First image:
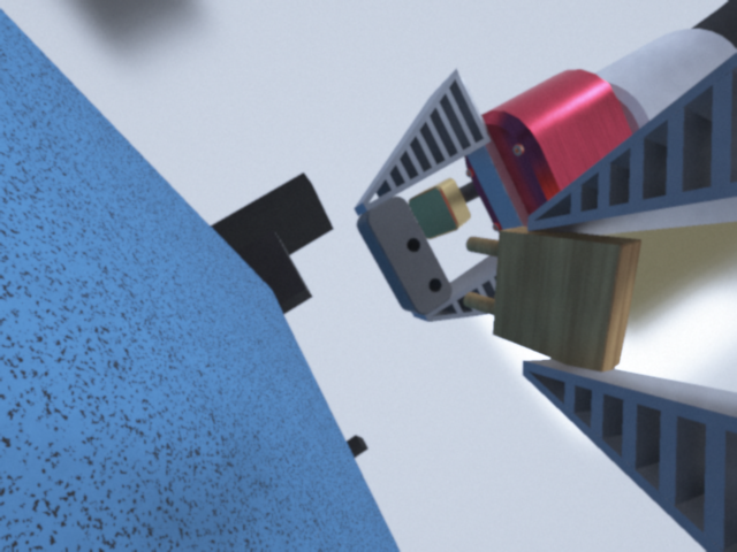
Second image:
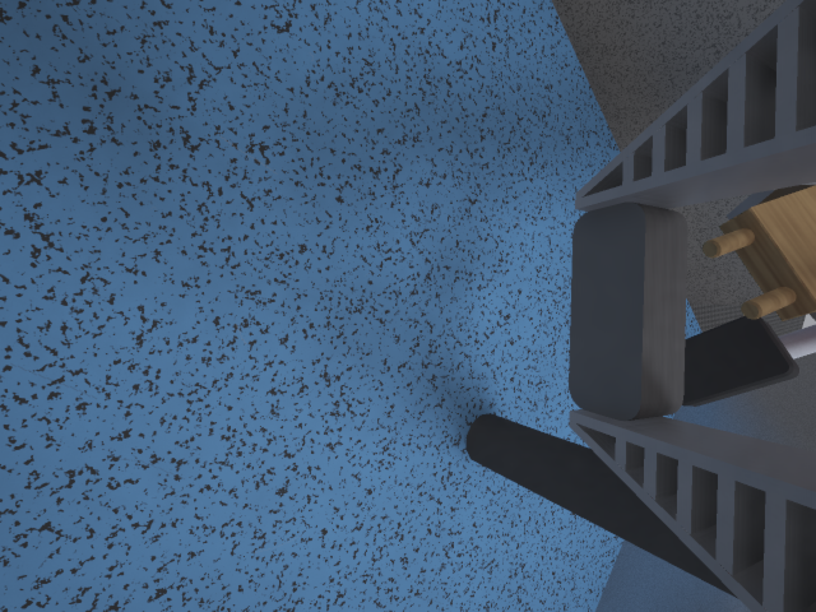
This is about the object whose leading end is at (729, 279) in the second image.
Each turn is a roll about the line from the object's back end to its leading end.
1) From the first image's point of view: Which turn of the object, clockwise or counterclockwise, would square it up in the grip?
Clockwise

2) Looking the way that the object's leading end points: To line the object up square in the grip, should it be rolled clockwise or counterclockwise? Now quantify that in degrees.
Clockwise, 14°

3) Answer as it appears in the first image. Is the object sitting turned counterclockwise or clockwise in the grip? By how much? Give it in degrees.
Counterclockwise, 14°
